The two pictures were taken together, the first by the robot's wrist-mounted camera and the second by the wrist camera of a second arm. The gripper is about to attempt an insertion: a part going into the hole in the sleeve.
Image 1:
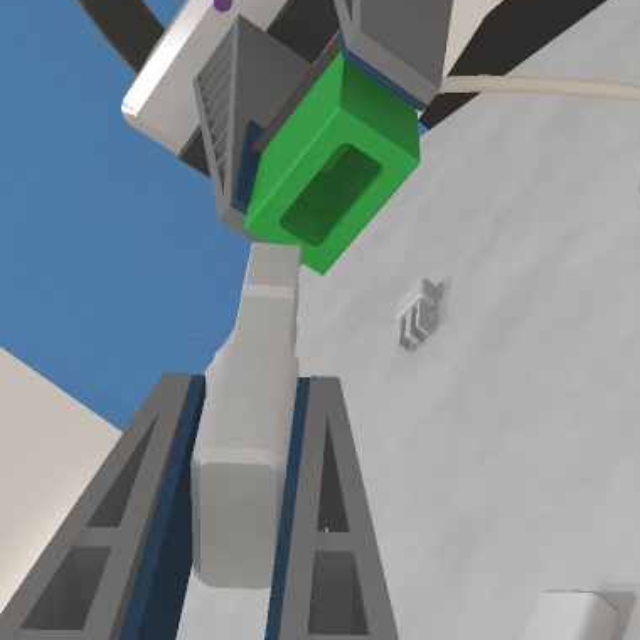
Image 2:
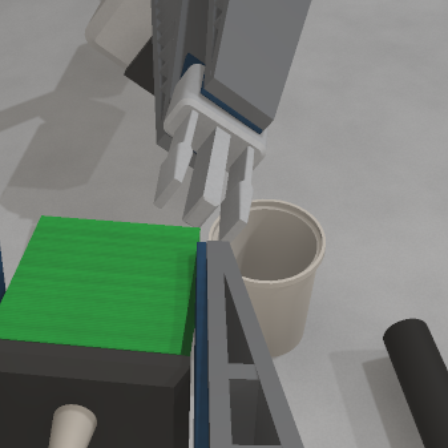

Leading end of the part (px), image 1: (275, 288)
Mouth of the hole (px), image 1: (330, 196)
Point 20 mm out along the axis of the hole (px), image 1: (322, 268)
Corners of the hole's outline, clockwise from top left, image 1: (344, 139), (386, 167), (317, 250), (275, 224)
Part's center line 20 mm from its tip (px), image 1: (261, 380)
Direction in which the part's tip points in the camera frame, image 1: [-0.02, -0.51, 0.86]
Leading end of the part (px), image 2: (200, 214)
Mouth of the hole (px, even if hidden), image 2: (122, 257)
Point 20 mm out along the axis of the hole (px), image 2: (142, 186)
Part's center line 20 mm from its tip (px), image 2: (211, 154)
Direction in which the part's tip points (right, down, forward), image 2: [-0.10, 0.46, -0.88]
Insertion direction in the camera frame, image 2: [-0.09, 0.48, -0.87]
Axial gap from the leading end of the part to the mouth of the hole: 11.9 mm
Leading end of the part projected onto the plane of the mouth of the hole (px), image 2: (192, 259)
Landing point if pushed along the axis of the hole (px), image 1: (283, 245)

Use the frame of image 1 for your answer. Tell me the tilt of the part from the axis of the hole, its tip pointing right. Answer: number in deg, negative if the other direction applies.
-0.6

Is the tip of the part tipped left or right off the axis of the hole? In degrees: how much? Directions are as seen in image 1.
0.6 degrees left

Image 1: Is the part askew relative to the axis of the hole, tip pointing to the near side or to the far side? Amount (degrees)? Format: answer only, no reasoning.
1.3 degrees to the near side

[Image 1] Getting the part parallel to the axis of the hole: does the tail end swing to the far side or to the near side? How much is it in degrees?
1.3 degrees to the near side

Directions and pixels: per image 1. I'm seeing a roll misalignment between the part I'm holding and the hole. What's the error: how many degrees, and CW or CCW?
32.3° CCW

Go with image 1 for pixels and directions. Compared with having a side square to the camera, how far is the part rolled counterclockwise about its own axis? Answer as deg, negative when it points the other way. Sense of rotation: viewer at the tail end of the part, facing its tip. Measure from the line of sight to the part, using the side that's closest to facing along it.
+5.8

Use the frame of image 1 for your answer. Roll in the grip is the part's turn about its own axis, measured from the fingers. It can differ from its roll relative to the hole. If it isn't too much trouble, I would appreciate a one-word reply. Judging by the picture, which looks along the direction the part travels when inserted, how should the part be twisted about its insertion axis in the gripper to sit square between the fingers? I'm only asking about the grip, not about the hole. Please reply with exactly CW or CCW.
CCW

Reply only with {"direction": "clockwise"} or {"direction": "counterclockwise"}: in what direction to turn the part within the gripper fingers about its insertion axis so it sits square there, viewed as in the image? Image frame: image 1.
{"direction": "counterclockwise"}

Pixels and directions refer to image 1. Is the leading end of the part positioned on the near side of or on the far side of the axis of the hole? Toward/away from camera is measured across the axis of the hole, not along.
Far side

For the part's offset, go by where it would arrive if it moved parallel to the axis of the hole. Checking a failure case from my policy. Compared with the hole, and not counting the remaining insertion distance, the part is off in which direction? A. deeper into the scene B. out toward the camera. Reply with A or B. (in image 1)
A
